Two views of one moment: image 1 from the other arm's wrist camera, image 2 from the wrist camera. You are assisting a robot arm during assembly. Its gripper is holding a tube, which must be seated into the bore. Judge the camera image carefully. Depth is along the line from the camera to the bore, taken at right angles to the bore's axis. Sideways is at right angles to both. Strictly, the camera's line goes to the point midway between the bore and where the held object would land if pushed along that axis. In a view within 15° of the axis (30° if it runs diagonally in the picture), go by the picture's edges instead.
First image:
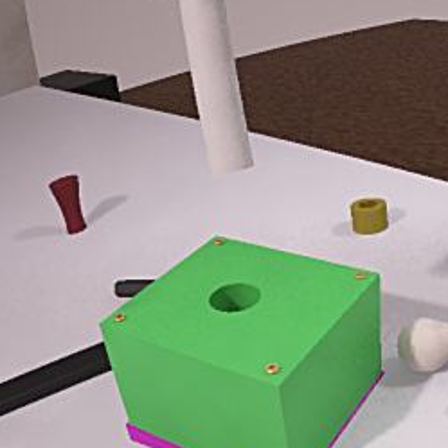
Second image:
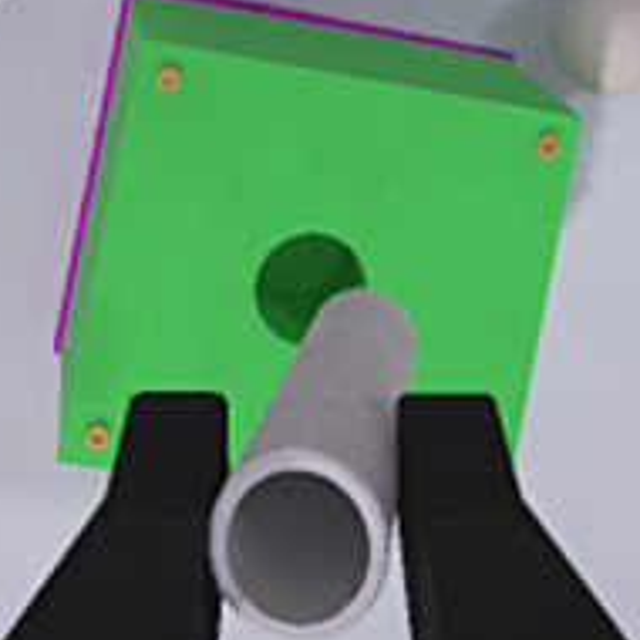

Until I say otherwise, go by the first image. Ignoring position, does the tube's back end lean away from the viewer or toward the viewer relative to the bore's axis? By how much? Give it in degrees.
17° away

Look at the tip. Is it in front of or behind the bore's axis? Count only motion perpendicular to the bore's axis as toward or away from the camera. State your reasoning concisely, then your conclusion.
The first image: tip at [232, 170], bore at [235, 297]
The second image: tip at [362, 344], bore at [311, 289]
Let g be the gap along the axis, d the offset away from the first image's camera, and s the offset to the right in the first image
s ≈ 4.6 mm
In the first image it looks 42.2 mm out along the axis: 0.85 g + 0.53 d - 0.01 s = 42.2
In the second image it looks 9.3 mm out along the axis: 0.37 g - 0.92 d - 0.1 s = 9.3
Solving: g = 45.0 mm, d = 7.5 mm
Answer: Behind

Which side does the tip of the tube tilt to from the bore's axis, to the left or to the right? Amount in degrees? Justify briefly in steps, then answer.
Tip at [232, 170]
50 mm back along its center line: [205, 24]
If it were straight, that would be at [221, 22]
The difference has a component of 16.3 px to the left
At about 3.1 px/mm, that's 16.3 / 3.1 = 5.3 mm
Its back end leans asin(5.3 / 50) = 6° that way, so its tip points to the right
Answer: 6° right
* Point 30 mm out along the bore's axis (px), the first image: [224, 221]
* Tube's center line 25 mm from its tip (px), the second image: [351, 380]
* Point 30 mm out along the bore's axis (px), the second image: [340, 361]
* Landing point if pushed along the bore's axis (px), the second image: [314, 238]
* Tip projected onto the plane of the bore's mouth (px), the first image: [246, 285]

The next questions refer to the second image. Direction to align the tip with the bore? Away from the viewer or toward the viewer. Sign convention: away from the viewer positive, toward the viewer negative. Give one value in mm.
7.7

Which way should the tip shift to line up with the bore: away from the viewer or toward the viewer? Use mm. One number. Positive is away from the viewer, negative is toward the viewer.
7.7
